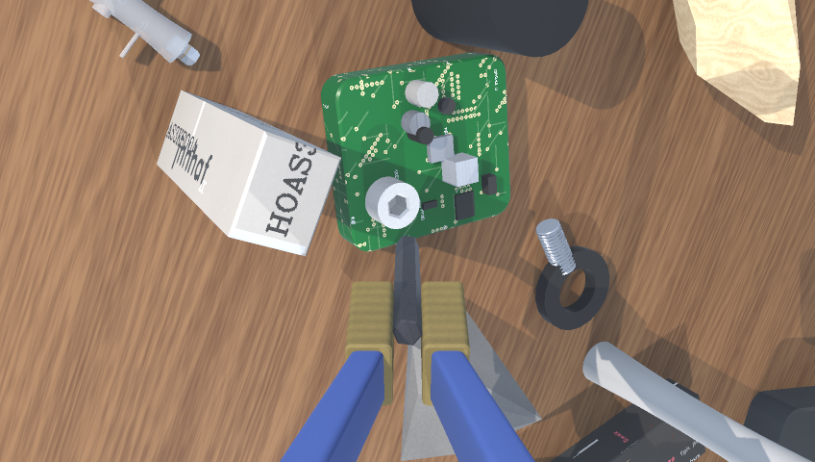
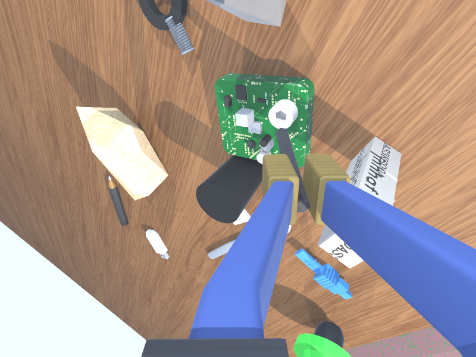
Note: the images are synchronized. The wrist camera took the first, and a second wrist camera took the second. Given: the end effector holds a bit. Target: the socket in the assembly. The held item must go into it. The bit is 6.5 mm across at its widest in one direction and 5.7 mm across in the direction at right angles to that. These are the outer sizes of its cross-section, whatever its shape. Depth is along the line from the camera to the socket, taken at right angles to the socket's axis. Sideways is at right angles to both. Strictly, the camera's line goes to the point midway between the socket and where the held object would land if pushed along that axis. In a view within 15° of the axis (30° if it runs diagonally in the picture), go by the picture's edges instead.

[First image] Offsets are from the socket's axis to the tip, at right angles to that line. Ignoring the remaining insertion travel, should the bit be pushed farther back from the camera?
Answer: Yes.
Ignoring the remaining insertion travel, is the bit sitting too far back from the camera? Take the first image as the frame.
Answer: No.
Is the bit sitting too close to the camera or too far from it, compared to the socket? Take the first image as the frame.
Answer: Too close
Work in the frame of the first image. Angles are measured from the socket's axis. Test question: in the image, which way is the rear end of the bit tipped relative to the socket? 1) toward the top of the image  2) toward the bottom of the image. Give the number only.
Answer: 2
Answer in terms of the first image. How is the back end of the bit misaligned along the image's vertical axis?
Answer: Tilted down
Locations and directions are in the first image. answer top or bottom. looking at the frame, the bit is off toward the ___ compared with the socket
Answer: bottom
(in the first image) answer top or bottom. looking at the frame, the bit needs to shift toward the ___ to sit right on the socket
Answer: top
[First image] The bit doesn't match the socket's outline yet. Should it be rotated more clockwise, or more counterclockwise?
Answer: It should be rotated more clockwise.
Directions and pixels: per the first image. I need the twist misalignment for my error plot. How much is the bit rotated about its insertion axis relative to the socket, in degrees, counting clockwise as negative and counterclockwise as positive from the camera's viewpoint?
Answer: 17°
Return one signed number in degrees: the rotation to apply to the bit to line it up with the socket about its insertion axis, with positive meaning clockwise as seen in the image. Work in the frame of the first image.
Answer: 17
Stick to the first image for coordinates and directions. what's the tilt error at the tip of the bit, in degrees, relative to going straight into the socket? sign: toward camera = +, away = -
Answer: -24°
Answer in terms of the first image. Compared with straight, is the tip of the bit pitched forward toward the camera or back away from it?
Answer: The tip is pitched back away from the camera.
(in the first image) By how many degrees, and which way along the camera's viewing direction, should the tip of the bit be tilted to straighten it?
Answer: 24° toward the camera
